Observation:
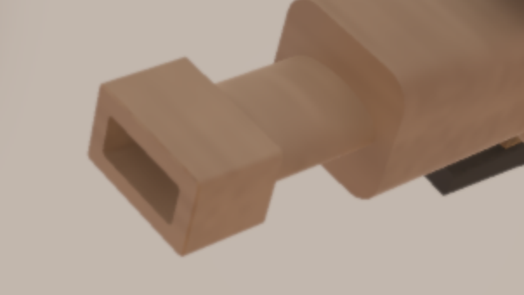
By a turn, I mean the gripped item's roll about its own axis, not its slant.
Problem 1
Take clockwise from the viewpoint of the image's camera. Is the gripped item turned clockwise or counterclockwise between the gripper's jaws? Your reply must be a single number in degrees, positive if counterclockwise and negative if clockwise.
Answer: 5
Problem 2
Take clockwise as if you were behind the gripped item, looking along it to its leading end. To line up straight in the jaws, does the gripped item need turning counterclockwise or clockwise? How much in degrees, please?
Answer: 5° counterclockwise
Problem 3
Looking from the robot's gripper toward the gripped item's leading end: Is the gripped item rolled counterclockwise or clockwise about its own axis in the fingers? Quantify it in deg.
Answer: 5° clockwise
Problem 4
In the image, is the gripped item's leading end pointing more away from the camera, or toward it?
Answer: toward
